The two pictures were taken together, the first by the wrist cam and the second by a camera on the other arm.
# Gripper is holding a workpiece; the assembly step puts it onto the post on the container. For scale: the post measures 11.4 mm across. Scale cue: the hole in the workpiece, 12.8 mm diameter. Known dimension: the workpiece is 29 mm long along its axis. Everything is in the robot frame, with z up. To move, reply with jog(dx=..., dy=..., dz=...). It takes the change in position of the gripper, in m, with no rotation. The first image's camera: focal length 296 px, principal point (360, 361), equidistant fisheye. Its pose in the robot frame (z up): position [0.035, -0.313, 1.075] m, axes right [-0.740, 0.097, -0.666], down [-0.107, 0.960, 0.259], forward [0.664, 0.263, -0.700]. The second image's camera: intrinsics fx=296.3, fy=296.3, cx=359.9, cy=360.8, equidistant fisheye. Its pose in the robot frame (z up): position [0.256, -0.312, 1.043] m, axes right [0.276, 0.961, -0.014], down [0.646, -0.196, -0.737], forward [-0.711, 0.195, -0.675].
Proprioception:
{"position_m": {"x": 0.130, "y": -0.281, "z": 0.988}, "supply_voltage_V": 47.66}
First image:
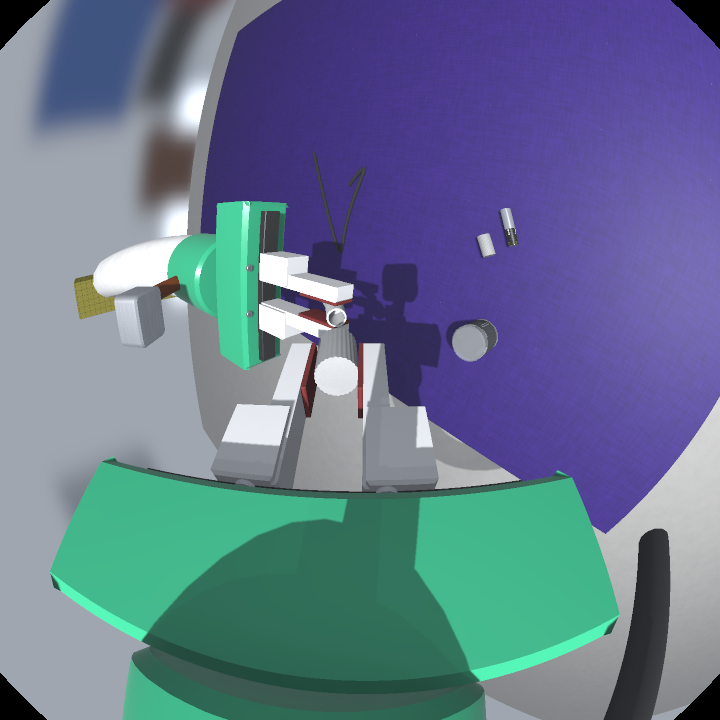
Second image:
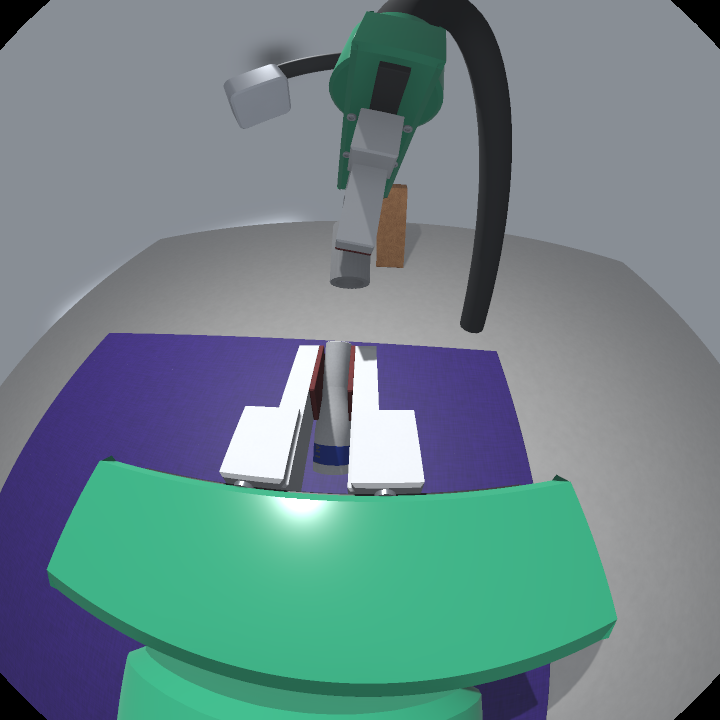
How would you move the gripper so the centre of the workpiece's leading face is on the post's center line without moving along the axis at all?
jog(dx=-0.002, dy=-0.002, dz=-0.001)
